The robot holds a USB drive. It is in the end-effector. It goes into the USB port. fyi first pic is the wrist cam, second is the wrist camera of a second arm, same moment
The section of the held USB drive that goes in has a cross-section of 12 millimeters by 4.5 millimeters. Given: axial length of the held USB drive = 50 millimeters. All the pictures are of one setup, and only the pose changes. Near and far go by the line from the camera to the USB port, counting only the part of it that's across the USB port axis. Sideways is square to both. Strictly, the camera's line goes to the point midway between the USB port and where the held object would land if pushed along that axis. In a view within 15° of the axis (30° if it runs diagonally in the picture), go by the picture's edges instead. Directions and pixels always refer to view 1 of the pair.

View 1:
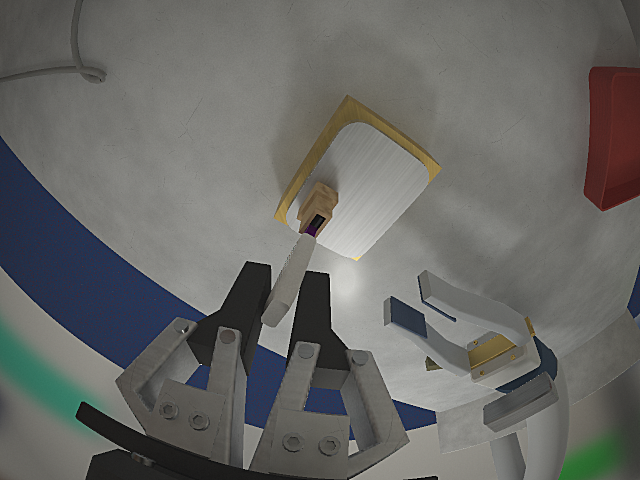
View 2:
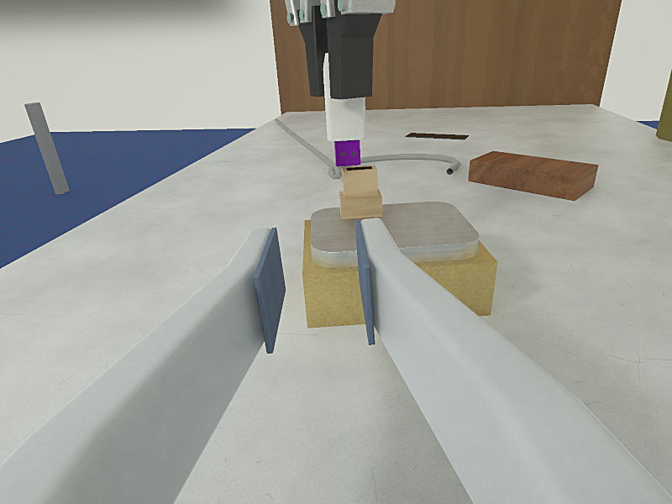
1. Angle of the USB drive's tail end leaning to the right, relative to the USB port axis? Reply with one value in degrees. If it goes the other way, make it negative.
-8
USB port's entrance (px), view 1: (314, 225)
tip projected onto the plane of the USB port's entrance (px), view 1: (308, 232)
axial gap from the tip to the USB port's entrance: 1.7 mm

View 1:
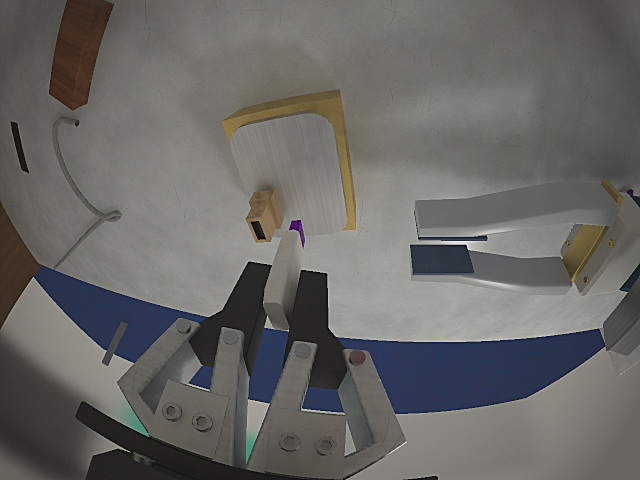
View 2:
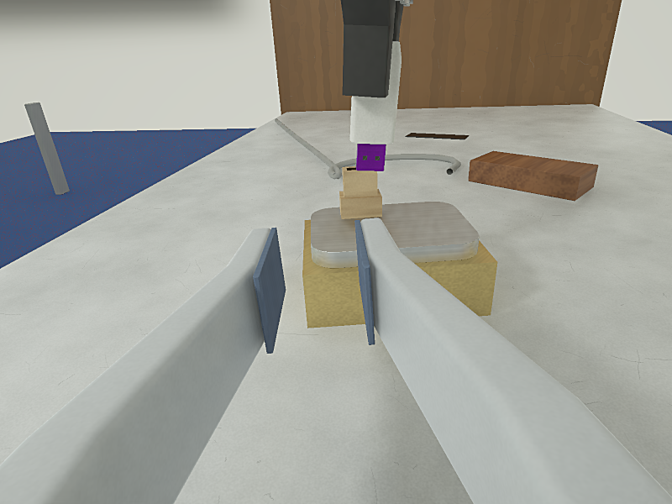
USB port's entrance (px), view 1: (258, 230)
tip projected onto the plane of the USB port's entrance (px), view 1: (300, 223)
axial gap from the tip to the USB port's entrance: 5.5 mm

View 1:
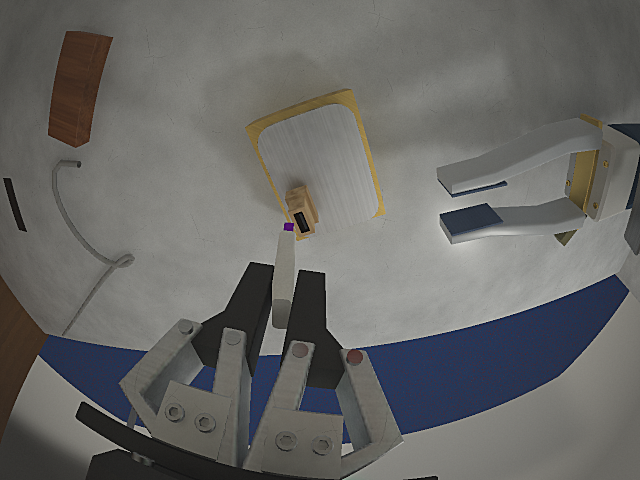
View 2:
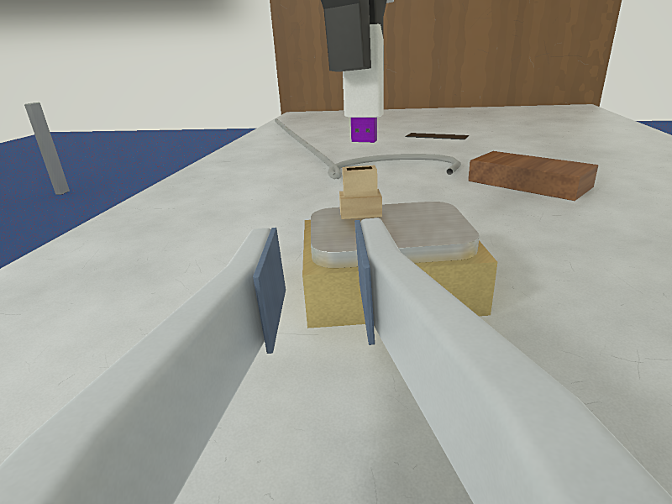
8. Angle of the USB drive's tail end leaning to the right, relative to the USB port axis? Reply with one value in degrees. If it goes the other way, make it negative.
0
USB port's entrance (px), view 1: (301, 222)
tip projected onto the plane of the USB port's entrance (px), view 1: (289, 220)
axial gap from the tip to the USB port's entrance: 11.8 mm

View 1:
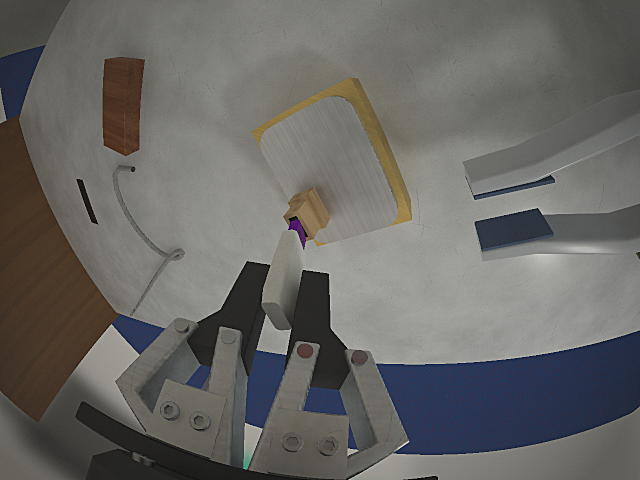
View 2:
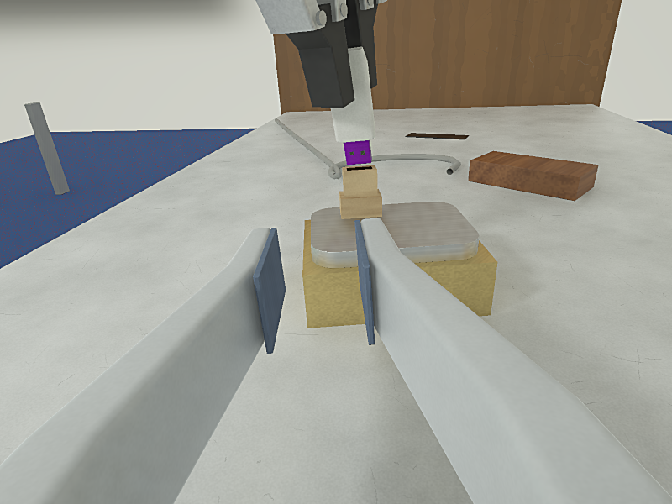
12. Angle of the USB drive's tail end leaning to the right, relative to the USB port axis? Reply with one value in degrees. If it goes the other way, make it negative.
11
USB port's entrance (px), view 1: (298, 227)
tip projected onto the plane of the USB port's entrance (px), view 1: (300, 227)
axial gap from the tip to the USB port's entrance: 3.4 mm
